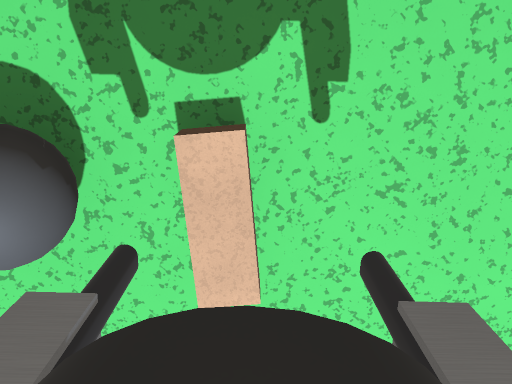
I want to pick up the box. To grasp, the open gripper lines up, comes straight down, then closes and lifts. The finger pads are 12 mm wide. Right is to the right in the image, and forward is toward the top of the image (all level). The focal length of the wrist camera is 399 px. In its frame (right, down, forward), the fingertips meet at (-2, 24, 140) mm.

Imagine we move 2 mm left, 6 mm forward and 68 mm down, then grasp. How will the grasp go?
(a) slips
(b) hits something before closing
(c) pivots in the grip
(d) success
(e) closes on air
d

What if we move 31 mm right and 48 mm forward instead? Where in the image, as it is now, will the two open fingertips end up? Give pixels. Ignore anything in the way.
(225, 120) and (468, 128)

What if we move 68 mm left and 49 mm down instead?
(23, 211) and (188, 215)

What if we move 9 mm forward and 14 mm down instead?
(147, 218) and (351, 224)

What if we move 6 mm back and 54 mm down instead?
(171, 220) and (330, 224)

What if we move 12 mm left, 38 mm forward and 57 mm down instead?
(141, 126) and (308, 132)
